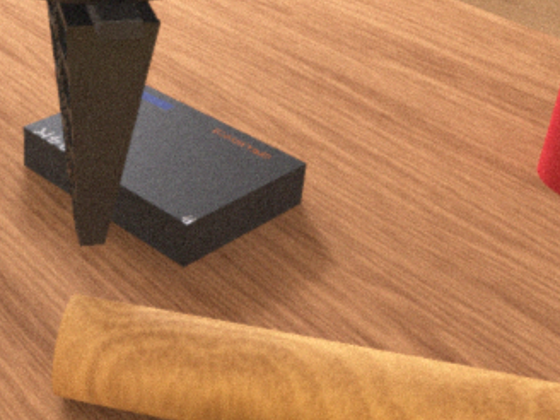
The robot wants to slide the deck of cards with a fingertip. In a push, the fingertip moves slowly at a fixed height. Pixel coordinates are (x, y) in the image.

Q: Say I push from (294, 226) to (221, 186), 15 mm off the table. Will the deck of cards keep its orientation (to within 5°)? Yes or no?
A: Yes

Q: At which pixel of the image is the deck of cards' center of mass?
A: (159, 164)
